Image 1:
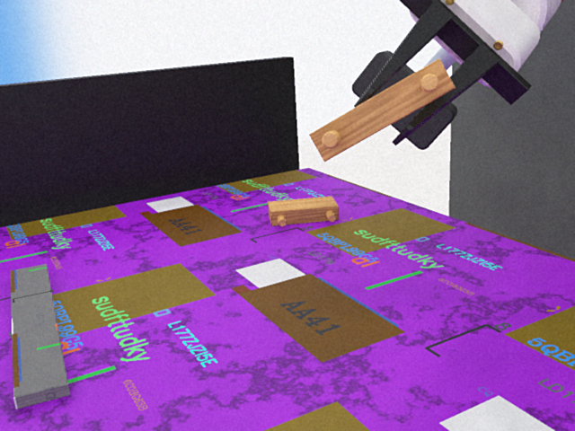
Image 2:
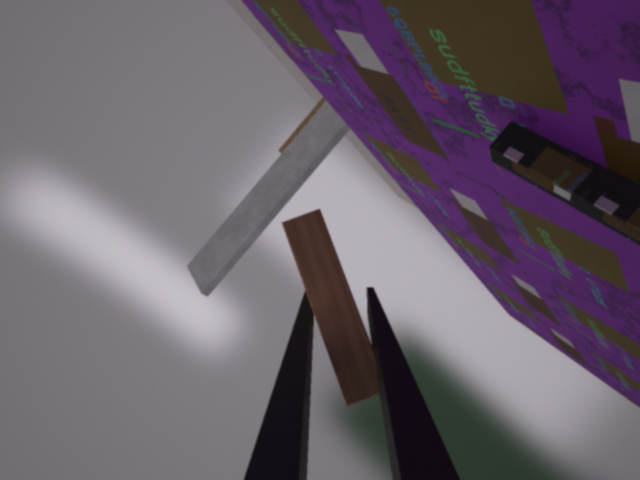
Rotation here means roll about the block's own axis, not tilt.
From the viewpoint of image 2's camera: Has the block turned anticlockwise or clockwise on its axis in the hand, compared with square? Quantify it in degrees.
anticlockwise, 17°
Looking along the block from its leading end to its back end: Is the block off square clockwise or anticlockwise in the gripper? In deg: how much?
clockwise, 17°
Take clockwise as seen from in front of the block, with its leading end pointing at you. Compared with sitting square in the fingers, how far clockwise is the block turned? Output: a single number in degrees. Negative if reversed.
17
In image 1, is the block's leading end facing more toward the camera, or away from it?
toward
